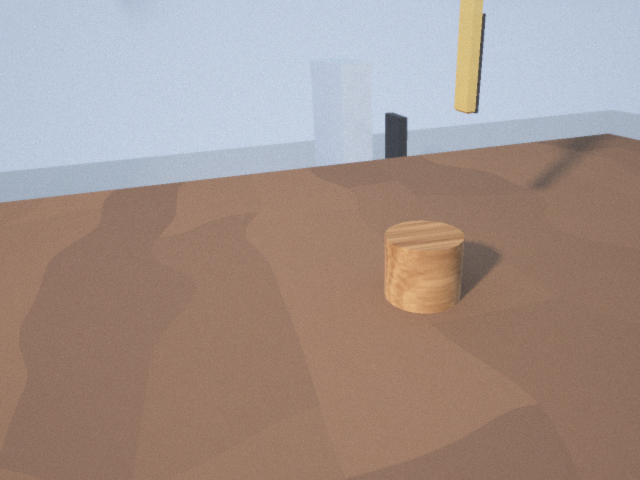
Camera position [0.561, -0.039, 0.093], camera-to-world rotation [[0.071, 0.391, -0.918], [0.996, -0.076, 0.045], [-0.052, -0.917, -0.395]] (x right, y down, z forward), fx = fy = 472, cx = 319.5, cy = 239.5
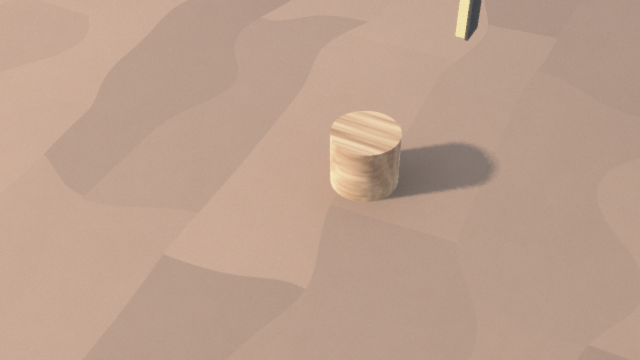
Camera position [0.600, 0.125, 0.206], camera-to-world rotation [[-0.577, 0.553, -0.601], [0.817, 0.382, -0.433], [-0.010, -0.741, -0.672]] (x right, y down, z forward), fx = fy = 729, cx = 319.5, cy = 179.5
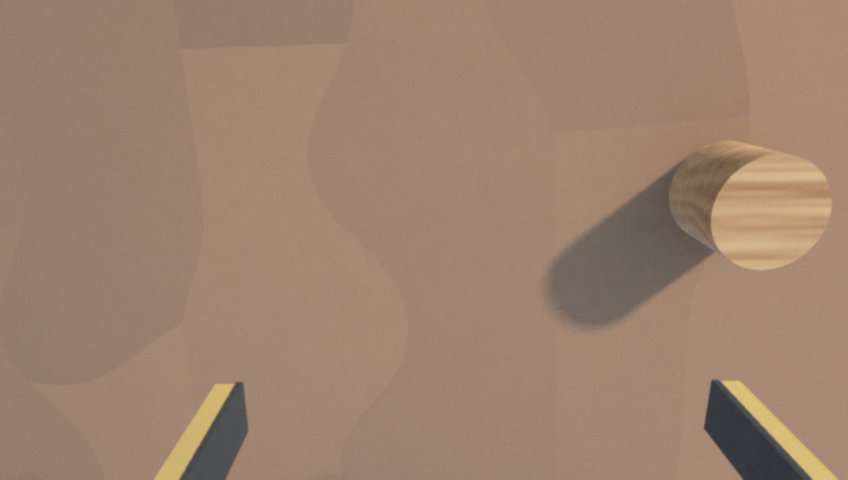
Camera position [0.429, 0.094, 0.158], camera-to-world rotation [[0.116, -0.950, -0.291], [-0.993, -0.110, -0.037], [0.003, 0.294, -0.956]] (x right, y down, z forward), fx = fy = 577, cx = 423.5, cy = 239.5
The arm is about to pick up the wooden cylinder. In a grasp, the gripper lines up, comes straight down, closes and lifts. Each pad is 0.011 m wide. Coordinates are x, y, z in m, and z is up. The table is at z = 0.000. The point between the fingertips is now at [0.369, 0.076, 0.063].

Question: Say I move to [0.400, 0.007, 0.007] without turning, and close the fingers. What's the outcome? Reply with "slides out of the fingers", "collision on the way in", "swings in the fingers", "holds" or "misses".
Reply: holds

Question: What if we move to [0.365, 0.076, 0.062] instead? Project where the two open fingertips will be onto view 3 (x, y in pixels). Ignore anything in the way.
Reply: [247, 419] and [699, 417]

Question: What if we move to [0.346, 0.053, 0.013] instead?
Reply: [376, 383] and [683, 381]

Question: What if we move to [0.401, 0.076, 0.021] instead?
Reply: [300, 191] and [660, 189]

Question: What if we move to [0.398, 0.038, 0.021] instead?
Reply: [457, 224] and [810, 222]
